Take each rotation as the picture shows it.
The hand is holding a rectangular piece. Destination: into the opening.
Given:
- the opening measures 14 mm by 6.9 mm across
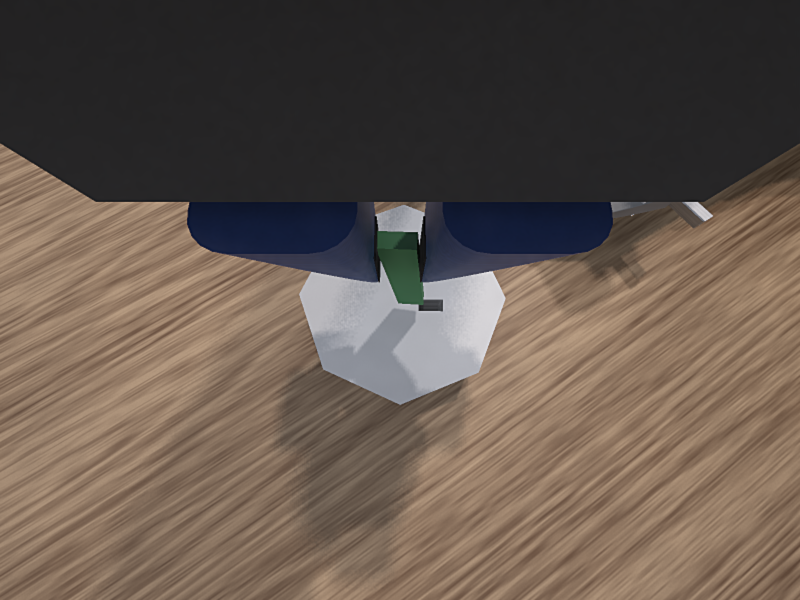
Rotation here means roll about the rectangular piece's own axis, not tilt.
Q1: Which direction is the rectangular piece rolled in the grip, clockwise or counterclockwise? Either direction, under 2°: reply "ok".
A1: clockwise
